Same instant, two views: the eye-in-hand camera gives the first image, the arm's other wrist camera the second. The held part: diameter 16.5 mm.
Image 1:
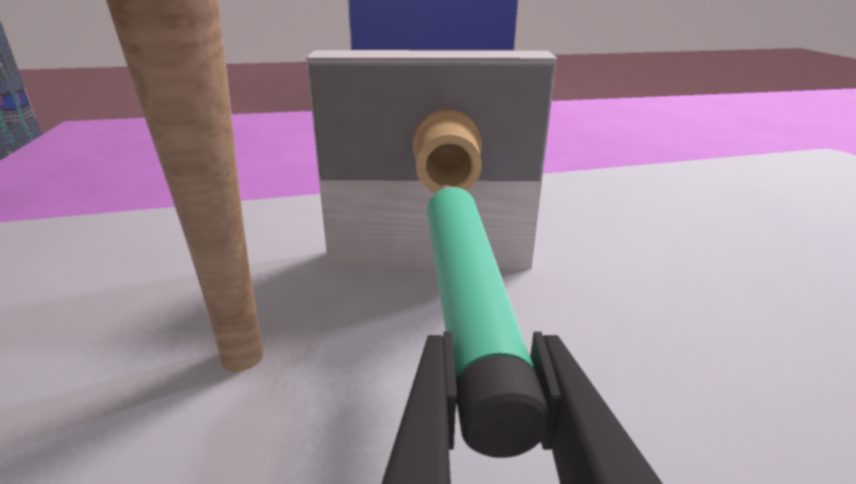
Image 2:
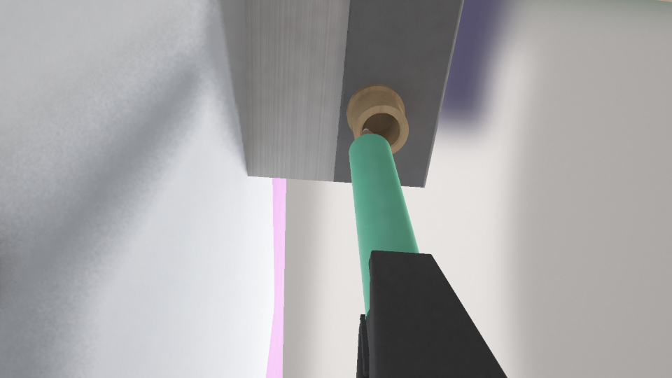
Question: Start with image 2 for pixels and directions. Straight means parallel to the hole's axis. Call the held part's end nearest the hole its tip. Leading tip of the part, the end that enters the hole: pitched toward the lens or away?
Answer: Toward the lens
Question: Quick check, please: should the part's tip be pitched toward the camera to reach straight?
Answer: No
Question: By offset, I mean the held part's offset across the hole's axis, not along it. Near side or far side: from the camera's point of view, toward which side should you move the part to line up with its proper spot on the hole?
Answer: Far side
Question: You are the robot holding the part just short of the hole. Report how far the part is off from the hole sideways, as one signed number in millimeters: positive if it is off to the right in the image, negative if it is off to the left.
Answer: -6.4 mm
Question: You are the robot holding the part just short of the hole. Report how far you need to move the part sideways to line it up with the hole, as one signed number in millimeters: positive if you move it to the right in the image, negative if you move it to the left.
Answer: +6.4 mm
